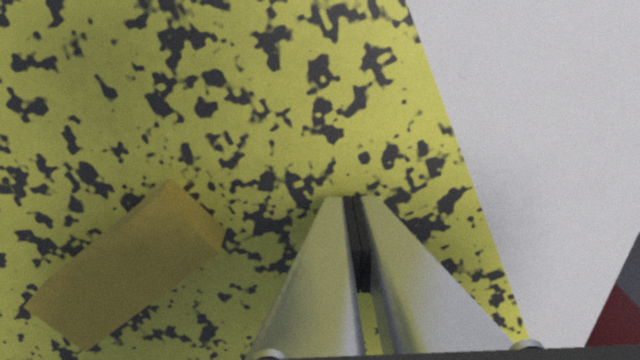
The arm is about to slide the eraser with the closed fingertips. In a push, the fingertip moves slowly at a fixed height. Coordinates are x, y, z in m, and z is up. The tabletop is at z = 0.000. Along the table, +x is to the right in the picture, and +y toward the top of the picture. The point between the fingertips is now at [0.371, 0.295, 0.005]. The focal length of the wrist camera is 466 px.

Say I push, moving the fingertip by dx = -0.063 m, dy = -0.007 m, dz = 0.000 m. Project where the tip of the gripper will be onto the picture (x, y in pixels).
[141, 238]

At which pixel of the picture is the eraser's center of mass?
[126, 267]

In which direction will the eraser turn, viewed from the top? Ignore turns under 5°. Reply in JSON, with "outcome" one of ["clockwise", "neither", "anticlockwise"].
{"outcome": "anticlockwise"}

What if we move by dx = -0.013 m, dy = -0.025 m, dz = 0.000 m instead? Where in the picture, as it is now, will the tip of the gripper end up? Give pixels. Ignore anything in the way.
[308, 282]

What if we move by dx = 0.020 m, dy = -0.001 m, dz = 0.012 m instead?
[426, 237]

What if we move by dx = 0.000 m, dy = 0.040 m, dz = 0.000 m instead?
[355, 77]

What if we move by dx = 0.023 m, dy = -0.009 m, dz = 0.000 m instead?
[426, 238]
